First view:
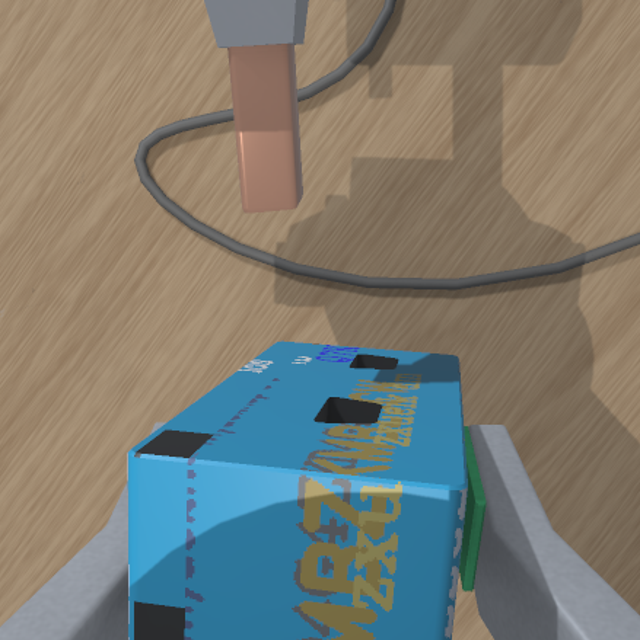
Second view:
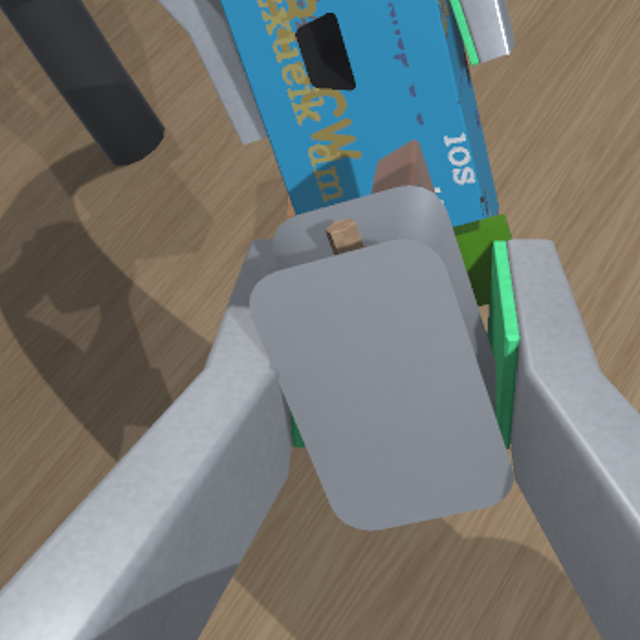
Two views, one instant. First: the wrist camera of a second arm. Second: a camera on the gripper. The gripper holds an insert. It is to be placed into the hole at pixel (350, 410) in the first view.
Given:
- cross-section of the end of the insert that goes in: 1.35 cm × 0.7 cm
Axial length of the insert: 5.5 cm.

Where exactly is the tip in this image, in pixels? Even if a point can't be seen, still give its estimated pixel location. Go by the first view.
(274, 203)
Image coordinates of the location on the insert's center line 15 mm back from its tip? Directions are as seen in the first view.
(266, 83)
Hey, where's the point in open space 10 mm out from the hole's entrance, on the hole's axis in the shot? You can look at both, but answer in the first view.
(355, 332)
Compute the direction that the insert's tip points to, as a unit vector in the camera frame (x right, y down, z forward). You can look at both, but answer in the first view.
[0.06, 0.91, 0.40]
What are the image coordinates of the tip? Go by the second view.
(408, 186)
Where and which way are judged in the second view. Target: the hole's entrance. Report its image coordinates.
(324, 55)
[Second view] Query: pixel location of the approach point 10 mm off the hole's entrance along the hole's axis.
(315, 83)
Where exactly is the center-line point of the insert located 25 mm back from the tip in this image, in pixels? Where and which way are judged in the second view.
(400, 259)
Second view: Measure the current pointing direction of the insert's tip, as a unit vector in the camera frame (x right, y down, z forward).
[0.09, -0.41, 0.91]
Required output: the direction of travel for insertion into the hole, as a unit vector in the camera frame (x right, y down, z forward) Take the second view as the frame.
[0.12, -0.58, 0.80]
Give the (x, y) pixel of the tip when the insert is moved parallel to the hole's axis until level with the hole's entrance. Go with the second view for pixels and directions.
(420, 105)
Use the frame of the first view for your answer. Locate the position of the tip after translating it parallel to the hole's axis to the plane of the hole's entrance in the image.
(267, 382)
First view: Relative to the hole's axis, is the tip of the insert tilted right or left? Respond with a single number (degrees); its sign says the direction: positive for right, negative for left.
6.2
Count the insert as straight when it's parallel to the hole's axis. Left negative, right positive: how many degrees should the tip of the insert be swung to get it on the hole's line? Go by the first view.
-6.2°
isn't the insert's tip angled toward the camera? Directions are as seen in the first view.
no
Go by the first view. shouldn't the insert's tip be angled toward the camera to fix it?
yes
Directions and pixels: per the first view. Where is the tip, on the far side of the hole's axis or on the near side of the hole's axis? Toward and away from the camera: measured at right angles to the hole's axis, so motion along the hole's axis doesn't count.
far side
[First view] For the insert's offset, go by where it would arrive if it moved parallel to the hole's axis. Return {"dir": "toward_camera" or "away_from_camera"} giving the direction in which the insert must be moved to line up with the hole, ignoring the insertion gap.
{"dir": "toward_camera"}
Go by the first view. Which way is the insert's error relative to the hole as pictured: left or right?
Left
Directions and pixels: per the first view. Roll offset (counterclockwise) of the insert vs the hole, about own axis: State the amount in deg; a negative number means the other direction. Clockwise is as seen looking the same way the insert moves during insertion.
4.9
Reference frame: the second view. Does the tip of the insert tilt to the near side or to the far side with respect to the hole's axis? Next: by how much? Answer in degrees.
11.4 degrees to the far side
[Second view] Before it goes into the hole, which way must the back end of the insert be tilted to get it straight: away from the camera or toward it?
The back end must be tilted 11.4° away from the camera.
